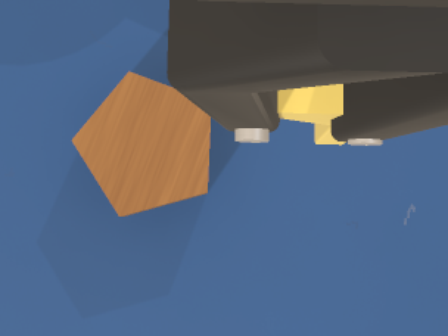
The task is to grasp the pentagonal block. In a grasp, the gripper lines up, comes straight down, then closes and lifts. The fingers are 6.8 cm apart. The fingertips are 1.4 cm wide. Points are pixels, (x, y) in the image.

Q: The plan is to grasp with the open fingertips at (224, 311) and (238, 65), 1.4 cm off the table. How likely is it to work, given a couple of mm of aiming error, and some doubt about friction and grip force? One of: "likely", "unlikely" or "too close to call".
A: unlikely
